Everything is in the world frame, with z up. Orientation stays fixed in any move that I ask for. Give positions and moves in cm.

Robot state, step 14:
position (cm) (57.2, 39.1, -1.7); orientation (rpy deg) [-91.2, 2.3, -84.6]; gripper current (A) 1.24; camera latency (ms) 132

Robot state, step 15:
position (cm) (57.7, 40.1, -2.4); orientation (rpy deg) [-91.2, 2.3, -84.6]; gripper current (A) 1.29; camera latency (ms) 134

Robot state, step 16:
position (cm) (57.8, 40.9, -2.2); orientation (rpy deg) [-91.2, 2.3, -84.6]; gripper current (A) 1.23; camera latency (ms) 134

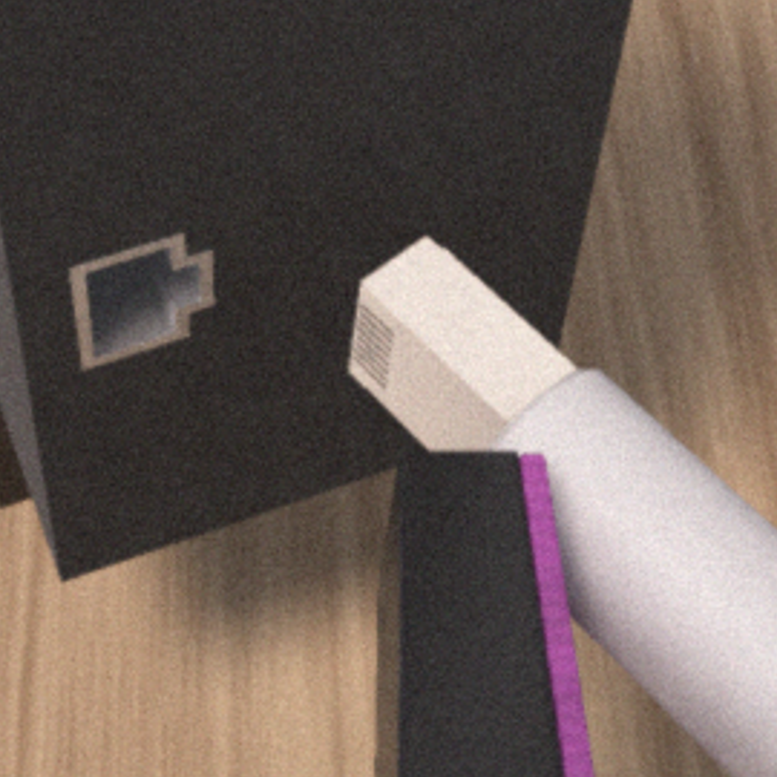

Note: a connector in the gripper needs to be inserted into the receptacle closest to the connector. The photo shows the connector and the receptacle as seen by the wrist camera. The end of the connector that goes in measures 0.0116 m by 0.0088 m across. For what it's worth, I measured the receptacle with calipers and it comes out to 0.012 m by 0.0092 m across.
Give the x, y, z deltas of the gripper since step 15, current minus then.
(0.1, 0.8, 0.2)
